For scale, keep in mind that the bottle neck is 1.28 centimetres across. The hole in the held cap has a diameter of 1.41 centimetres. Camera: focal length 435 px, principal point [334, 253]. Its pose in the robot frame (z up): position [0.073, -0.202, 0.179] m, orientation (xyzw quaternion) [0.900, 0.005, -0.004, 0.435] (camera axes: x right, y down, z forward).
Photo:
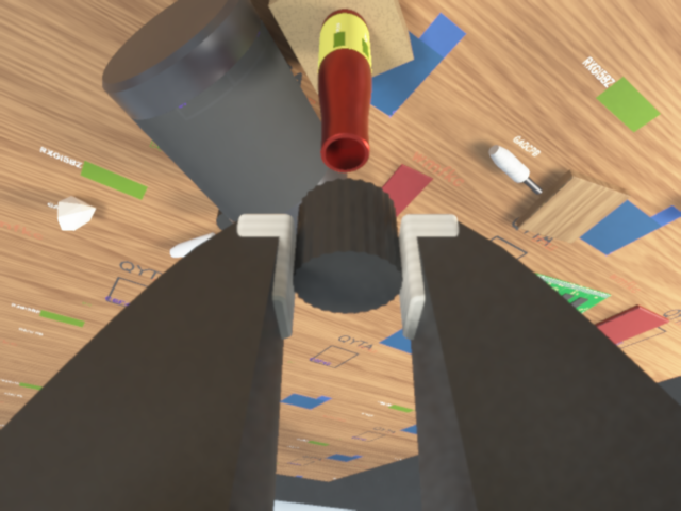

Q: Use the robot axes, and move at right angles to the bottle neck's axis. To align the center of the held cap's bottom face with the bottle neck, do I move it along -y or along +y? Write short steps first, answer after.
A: Move right ≈ -0.3 mm, along [1.00, 0.03, 0.00]
Move farther from the camera ≈ 11.2 mm, along [0.03, -1.00, 0.00]
y: -0.3 × 0.03 + 11.2 × -1.0 = -11.2 mm
=> -y
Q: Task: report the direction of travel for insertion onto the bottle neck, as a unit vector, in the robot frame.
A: [0.00, 0.00, -1.00]
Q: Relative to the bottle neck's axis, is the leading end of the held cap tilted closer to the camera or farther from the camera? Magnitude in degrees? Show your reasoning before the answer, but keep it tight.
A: If it were straight, the held cap would be seen about 47° from end-on
It's seen about 47° from end-on
Its tail end leans 47 - 47 = 0°
=> 0°
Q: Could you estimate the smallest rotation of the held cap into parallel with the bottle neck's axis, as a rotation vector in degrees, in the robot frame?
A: [0, 0, 0]
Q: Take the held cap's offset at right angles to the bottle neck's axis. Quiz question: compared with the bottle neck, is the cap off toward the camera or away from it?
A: Toward it
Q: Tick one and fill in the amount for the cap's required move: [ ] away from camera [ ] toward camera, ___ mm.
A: Away from camera, 11.2 mm
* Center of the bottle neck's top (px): [345, 154]
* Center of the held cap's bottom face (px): [346, 214]
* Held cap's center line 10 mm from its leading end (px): [347, 255]
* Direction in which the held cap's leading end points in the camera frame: [0.01, -0.78, 0.62]
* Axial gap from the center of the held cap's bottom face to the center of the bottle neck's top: 31.9 mm
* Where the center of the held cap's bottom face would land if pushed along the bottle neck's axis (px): [345, 117]
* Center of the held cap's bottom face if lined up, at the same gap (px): [345, 251]
